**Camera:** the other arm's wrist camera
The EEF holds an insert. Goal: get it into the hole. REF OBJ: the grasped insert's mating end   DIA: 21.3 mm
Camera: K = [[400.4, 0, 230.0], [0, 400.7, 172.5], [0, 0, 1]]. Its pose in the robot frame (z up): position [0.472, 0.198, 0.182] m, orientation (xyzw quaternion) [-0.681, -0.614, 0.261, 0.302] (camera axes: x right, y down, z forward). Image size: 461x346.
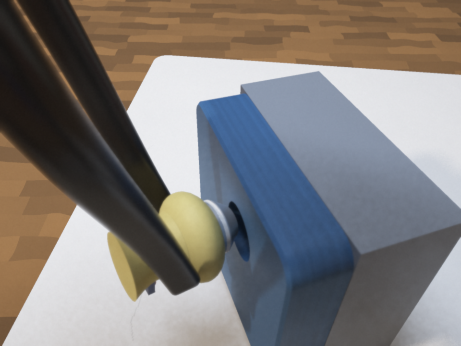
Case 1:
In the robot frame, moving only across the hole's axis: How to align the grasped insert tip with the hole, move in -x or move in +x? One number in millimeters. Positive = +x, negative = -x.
5.7

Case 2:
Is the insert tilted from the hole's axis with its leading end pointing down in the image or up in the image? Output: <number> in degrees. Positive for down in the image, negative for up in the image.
-8

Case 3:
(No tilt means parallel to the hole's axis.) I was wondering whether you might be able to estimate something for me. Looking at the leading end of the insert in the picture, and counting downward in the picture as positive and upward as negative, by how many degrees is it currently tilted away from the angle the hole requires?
-8°

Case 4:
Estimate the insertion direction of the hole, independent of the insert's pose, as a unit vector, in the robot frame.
[-0.23, 0.97, 0.00]

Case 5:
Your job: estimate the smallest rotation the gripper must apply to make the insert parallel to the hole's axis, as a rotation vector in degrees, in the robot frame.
[6, 1, -14]
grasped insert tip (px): (228, 220)

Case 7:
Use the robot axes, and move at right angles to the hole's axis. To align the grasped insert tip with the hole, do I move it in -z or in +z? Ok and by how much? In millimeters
-z, 0.3 mm
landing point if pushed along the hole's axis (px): (233, 219)

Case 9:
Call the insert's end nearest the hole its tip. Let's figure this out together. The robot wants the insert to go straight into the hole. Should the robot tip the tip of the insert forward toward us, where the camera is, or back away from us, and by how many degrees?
Forward toward us, 13 degrees.

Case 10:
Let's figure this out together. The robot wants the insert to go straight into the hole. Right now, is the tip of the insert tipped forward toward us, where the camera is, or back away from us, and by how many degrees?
Back away from us, 13 degrees.
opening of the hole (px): (238, 231)
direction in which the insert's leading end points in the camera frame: [0.82, -0.29, 0.48]
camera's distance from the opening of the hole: 15.3 cm
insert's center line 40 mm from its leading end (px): (131, 262)
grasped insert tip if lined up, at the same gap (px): (233, 232)
